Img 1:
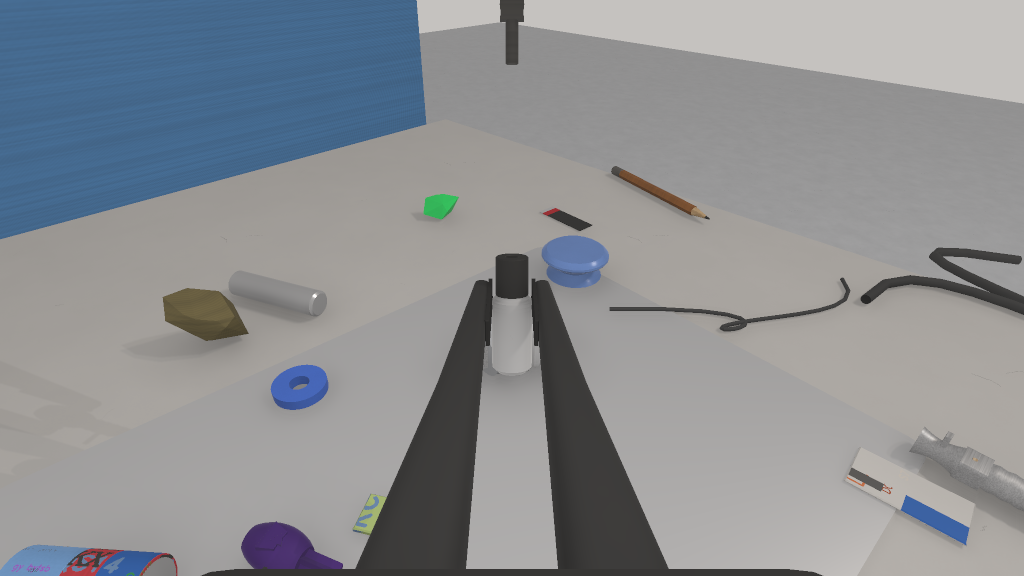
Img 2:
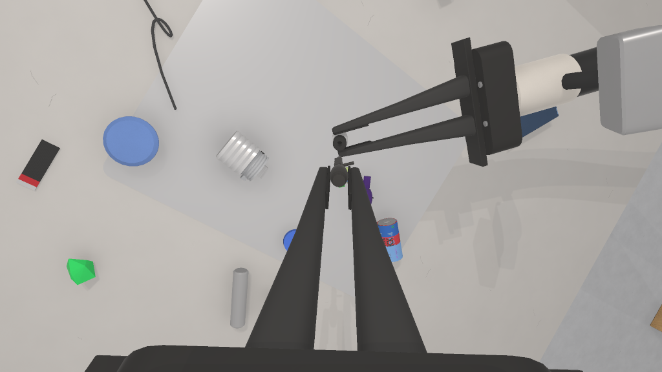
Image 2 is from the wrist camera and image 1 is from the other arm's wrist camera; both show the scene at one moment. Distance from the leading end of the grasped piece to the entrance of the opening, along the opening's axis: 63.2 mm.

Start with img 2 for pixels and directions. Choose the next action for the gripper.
It's lined up and straight, so slide it straight in.
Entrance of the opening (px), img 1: (511, 256)
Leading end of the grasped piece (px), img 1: (511, 64)
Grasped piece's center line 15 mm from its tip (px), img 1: (511, 13)
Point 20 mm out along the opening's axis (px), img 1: (511, 199)
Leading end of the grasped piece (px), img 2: (339, 159)
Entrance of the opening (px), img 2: (339, 144)
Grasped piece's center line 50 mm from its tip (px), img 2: (338, 178)
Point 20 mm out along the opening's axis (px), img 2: (339, 148)
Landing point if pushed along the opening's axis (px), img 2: (339, 144)
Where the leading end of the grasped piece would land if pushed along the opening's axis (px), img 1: (511, 256)
